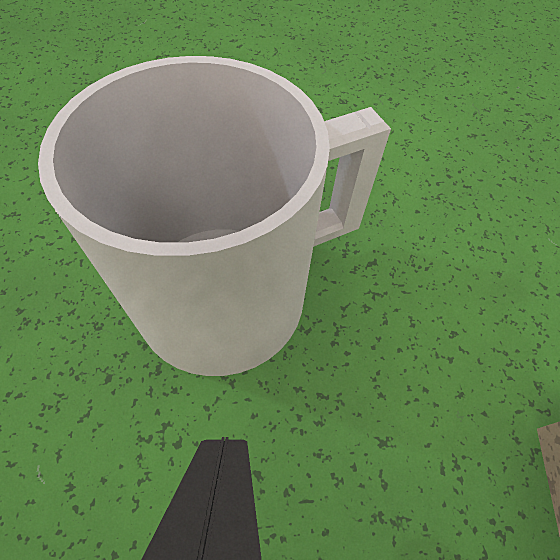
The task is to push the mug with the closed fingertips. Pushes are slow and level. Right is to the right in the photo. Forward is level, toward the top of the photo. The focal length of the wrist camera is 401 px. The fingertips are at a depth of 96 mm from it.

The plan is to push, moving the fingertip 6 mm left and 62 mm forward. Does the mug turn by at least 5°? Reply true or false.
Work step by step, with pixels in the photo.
The push goes from [225, 451] to [220, 239].
In the photo, it goes mostly up.
The center of mass is at [226, 241]. Projected to the push's height, it's at [221, 208].
The push's line passes through the center of mass.
Pushing up, through the center of mass, slides it with almost no turn.
Answer: false
